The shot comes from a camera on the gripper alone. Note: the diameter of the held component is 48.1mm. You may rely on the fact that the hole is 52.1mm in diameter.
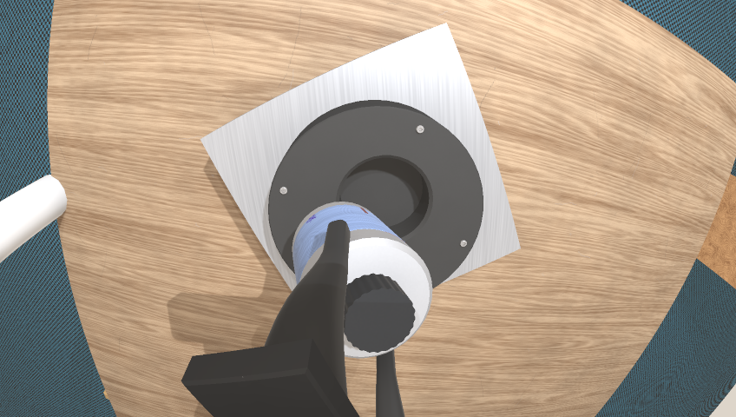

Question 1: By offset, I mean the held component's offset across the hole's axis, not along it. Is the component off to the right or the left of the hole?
It's off to the left.
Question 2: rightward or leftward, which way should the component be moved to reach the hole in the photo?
rightward
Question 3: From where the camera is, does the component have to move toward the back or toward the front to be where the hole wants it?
front
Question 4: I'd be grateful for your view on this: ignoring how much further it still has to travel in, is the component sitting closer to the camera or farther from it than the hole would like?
farther
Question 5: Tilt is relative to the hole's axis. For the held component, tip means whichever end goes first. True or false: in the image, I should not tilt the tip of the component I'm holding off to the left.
True
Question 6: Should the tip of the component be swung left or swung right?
It should be swung right.
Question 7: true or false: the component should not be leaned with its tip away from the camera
true
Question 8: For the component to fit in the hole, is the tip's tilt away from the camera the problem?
Yes
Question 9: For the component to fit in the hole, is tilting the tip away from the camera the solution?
No
